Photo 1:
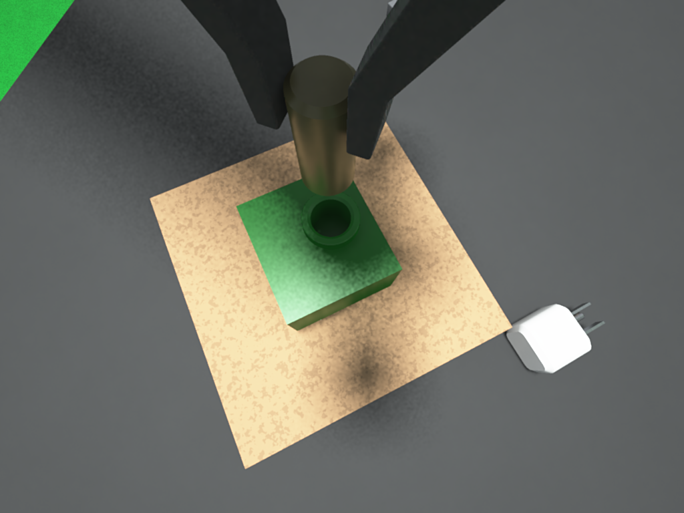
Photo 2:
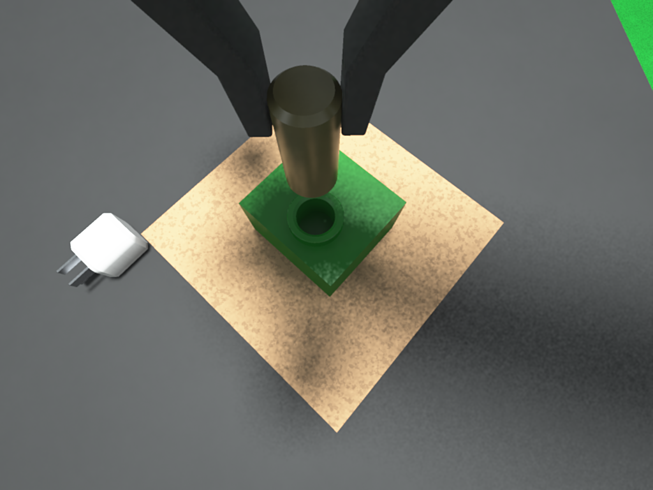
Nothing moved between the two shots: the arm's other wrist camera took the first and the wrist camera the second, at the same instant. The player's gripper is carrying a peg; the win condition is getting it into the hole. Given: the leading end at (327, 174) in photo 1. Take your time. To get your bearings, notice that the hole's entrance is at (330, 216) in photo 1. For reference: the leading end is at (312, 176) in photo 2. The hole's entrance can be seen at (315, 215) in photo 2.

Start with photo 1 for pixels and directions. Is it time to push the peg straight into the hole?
Yes. It's lined up and straight, so push it straight in.
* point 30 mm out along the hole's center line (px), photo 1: (328, 186)
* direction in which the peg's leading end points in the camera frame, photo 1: [-0.01, 0.29, 0.96]
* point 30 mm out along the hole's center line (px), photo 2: (313, 188)
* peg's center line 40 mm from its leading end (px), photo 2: (305, 103)
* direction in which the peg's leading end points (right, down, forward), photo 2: [0.00, 0.29, 0.96]
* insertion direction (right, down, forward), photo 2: [0.00, 0.29, 0.96]
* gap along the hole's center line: 40 mm
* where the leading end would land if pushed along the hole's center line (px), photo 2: (315, 215)
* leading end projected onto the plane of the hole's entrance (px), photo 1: (330, 216)
